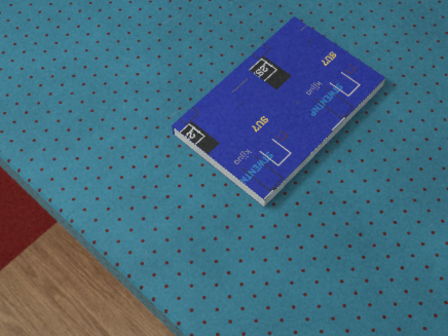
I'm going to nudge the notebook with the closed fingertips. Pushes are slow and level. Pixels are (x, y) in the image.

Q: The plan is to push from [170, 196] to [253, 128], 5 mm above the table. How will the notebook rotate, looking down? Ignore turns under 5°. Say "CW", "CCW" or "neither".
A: neither
